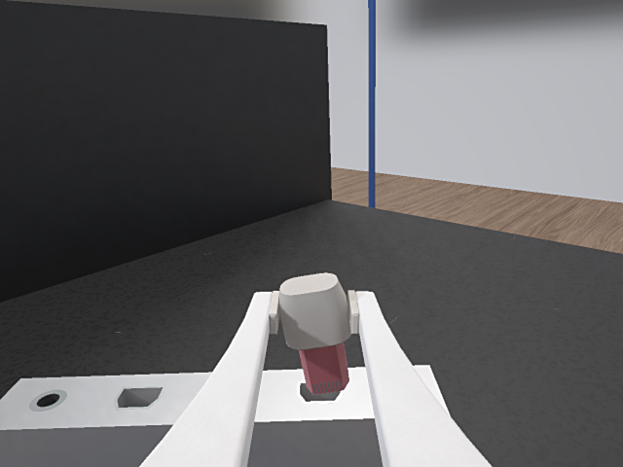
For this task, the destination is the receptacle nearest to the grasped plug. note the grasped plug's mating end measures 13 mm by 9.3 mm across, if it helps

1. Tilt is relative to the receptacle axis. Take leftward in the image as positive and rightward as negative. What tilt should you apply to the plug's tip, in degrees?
7.5°
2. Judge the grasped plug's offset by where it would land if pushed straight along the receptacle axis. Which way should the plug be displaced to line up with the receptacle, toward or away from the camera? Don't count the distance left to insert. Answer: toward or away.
away
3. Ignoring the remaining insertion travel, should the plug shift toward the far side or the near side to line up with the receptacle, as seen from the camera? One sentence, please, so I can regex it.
It should shift toward the far side.
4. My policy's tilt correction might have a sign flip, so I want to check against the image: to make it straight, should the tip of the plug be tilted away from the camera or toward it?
The tip should be tilted toward the camera.
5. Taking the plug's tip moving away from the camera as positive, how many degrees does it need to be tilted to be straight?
-2.9°
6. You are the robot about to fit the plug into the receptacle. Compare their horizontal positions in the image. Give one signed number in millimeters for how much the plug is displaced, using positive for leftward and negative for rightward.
-3 mm
